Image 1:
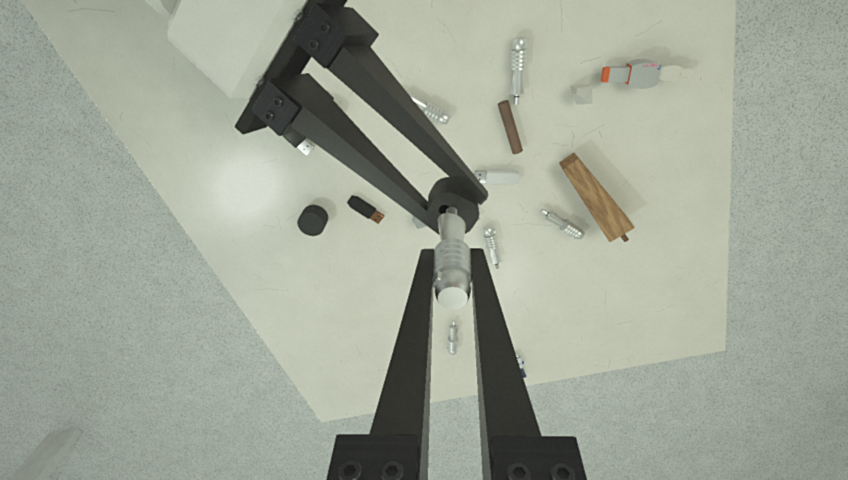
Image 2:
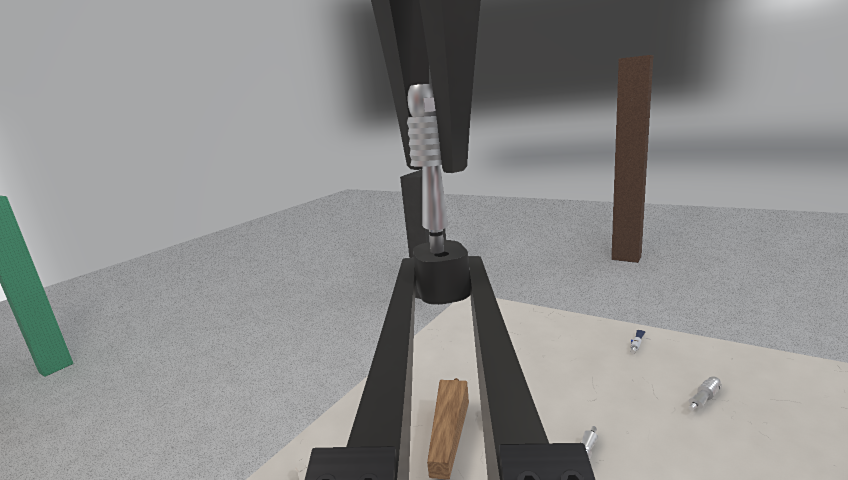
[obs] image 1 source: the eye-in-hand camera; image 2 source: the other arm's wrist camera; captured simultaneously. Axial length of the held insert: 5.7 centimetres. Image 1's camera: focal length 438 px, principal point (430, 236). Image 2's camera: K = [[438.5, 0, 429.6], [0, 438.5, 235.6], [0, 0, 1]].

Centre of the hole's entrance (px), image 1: (444, 210)
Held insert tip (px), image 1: (451, 211)
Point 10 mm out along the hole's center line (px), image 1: (444, 221)
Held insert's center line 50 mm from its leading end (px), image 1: (452, 285)
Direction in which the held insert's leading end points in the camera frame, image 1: [0.03, -0.56, 0.83]
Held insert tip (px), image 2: (437, 251)
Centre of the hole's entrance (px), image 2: (441, 254)
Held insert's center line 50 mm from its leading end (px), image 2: (427, 106)
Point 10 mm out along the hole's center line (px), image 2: (439, 227)
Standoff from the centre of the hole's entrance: 0.000 m
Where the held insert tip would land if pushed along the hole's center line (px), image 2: (437, 251)
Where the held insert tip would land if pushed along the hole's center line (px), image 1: (451, 211)
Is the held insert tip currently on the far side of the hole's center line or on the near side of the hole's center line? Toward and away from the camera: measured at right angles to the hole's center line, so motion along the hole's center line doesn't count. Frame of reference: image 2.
Far side
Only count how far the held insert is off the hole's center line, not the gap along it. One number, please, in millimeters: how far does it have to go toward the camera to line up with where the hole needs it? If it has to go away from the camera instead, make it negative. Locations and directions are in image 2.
+3 mm
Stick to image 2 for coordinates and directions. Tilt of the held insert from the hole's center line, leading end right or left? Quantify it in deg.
Left, 2 degrees
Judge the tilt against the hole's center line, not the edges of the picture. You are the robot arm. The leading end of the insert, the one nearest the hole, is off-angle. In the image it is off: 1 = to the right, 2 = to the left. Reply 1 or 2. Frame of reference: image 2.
2
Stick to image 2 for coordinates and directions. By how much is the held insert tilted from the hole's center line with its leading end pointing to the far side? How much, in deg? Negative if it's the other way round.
-1
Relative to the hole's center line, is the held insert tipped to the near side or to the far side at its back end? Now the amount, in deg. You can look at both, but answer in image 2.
Far side, 1 degree
